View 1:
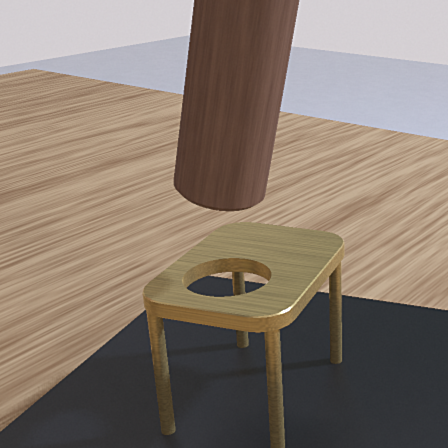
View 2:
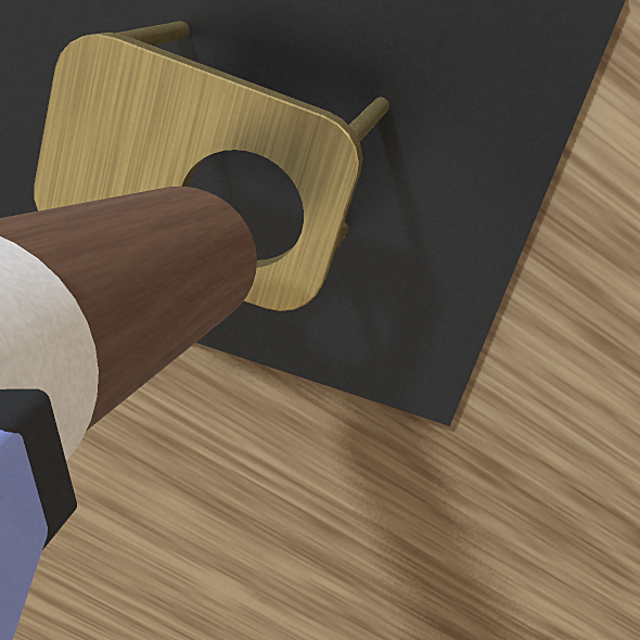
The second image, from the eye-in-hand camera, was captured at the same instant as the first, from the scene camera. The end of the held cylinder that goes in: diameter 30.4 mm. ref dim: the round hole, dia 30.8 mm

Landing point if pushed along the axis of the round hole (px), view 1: [225, 274]
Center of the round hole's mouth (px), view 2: [241, 210]

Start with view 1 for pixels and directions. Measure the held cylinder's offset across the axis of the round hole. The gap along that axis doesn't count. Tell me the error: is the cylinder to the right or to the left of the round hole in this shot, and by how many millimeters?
To the left, 1 millimeter

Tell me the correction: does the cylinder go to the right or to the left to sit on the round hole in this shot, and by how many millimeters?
To the right, 1 millimeter
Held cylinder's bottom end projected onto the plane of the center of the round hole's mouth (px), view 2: [234, 213]

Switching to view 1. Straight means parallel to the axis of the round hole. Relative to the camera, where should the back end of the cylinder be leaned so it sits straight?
Away from the camera

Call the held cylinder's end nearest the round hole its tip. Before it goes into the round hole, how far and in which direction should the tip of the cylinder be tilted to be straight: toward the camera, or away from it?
6.4° toward the camera
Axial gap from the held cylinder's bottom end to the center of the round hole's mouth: 30 mm

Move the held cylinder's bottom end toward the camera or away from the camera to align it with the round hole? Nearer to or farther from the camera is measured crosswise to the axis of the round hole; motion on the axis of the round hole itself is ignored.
Toward

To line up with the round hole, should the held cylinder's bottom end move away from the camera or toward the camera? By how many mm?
Toward, 2 mm
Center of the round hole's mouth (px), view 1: [227, 276]
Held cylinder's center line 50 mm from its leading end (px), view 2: [75, 308]
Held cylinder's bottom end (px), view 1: [219, 192]
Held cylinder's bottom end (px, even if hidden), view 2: [186, 257]
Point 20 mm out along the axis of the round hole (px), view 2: [212, 237]
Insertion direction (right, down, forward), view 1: [-0.01, 0.92, 0.40]
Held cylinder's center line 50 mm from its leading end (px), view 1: [240, 47]

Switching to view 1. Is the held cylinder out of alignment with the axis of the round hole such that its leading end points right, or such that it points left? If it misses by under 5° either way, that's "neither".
Left
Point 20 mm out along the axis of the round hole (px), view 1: [223, 223]
